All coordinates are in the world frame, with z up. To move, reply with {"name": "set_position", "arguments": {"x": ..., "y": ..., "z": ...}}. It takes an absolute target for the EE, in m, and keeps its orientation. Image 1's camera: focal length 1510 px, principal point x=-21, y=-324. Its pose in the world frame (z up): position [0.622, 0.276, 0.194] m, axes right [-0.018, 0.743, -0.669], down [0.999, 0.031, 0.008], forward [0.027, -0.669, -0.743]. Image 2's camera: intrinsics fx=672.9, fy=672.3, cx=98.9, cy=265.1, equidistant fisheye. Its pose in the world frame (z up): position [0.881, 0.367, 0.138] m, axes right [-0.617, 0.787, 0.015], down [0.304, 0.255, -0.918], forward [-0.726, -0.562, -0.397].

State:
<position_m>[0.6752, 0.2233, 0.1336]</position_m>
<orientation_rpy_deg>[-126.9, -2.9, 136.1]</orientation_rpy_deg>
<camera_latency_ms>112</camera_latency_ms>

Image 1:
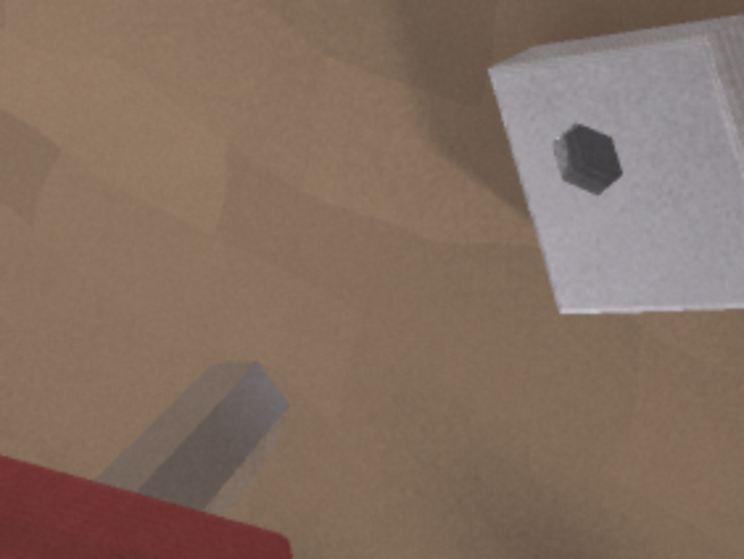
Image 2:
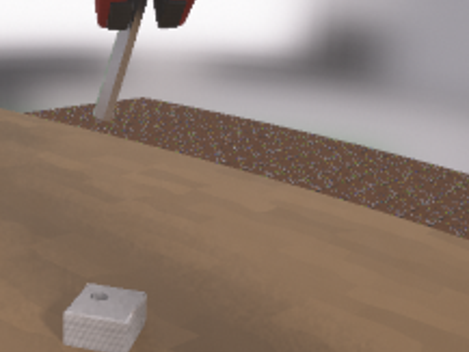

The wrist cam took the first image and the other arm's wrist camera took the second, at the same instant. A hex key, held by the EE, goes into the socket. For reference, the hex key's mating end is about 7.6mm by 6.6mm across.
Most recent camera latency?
112 ms
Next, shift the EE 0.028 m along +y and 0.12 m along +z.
{"name": "set_position", "arguments": {"x": 0.6752, "y": 0.2513, "z": 0.2536}}
